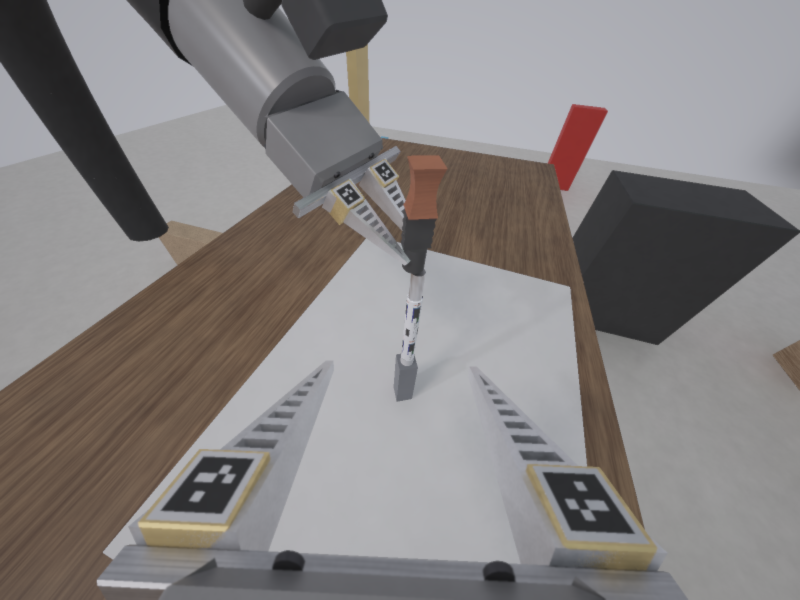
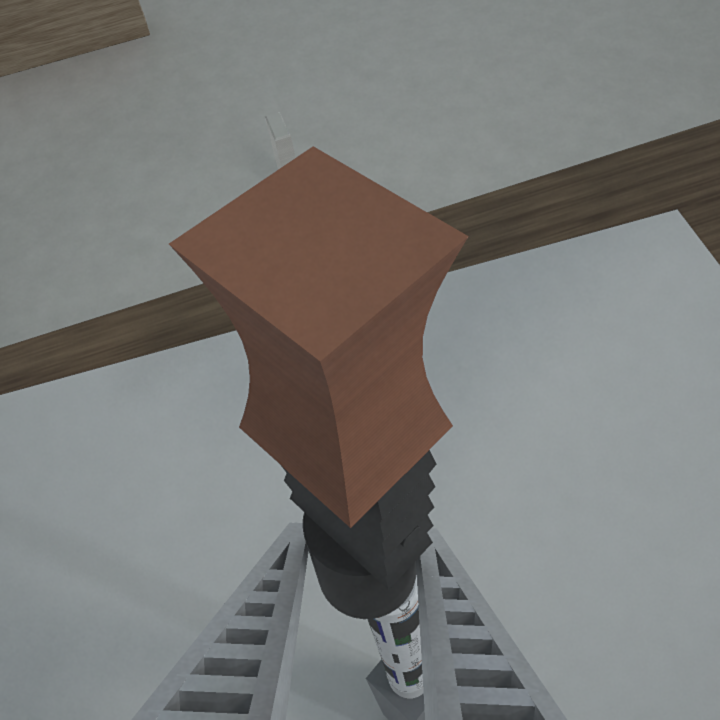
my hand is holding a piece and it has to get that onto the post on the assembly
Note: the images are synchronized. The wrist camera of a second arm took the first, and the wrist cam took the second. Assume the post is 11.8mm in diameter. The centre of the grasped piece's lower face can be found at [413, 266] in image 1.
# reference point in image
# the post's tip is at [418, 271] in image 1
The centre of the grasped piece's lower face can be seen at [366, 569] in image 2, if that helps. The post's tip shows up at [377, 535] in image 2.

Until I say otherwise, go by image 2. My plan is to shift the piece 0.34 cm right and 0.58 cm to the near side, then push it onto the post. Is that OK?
Not yet. That move goes the wrong way. Tilt the piece's top 3 deg left, pivoting on its leading end. Shift the piece 0.34 cm right and 0.58 cm to the far side. Then push it straight on.
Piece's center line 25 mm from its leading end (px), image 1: [416, 241]
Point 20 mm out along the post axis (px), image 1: [421, 250]
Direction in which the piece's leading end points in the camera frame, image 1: [-0.06, 0.65, 0.76]
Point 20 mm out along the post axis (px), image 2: [367, 491]
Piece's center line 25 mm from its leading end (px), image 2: [357, 509]
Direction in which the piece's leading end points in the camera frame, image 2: [0.06, 0.59, 0.80]
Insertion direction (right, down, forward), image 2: [0.10, 0.56, 0.82]
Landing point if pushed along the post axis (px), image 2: [367, 570]
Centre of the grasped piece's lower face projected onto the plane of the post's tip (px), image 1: [413, 267]
